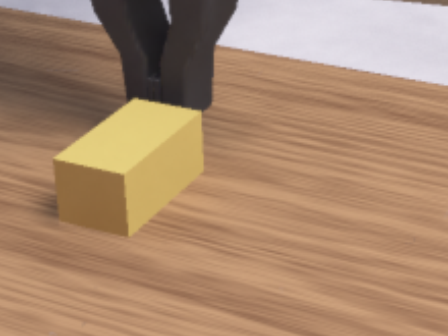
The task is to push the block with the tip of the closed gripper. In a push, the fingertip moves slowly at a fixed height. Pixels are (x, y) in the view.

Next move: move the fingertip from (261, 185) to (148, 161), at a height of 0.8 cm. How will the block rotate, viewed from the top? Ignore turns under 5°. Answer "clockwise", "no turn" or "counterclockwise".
counterclockwise
